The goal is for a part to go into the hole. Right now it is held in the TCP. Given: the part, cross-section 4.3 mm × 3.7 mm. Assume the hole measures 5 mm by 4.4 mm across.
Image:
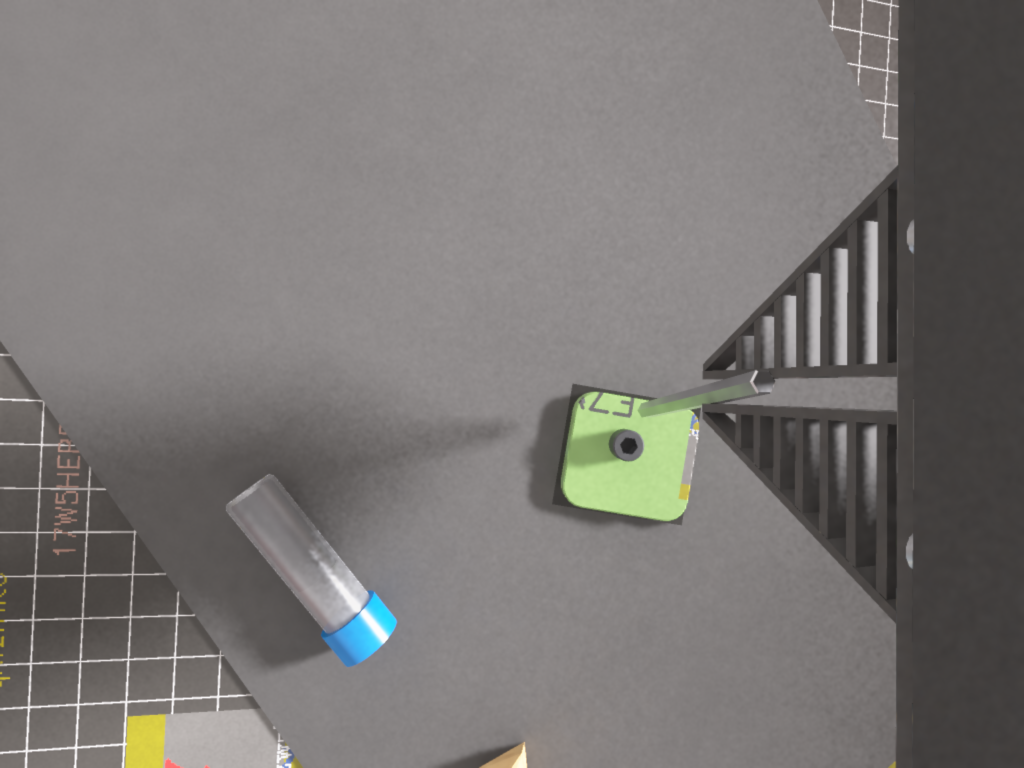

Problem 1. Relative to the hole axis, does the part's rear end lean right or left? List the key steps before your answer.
Tip at [645, 410]
50 mm back along its center line: [727, 390]
If it were straight, that would be at [717, 419]
The difference has a component of 10.6 px right
At about 5.48 px/mm, that's 10.6 / 5.48 = 1.9 mm
Its rear end leans asin(1.9 / 50) = 2° that way, so its tip points left
Final answer: right

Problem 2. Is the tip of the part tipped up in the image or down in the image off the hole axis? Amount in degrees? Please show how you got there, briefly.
Tip at [645, 410]
50 mm back along its center line: [727, 390]
If it were straight, that would be at [717, 419]
The difference has a component of 29.0 px up in the image
At about 5.59 px/mm, that's 29.0 / 5.59 = 5.2 mm
Its rear end leans asin(5.2 / 50) = 6° that way, so its tip points down in the image
Final answer: down, 6°

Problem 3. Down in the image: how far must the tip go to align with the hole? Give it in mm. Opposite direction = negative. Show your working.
Tip at [645, 410], hole at [629, 445]
Gap along the axis ≈ 6.4 mm
Pushed straight in, it lands at [639, 409]
Its miss has a component of 36.2 px up in the image
Scale that way ≈ 3.73 px/mm
Offset = 36.2 / 3.73 = 9.7 mm
Final answer: +9.7
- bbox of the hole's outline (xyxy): [620, 437, 637, 454]
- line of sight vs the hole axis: 14°
